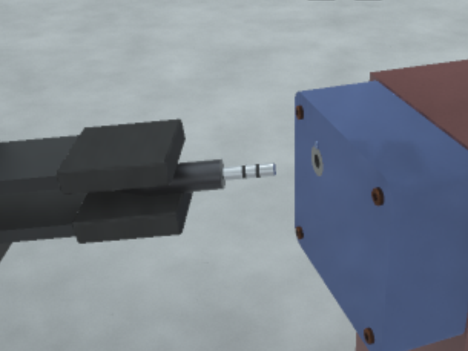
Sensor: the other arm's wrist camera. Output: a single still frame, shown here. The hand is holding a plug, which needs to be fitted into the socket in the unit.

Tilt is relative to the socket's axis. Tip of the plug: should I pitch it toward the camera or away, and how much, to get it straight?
Away, 21°

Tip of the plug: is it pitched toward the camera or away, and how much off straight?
Toward, 21°

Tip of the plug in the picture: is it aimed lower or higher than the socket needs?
lower
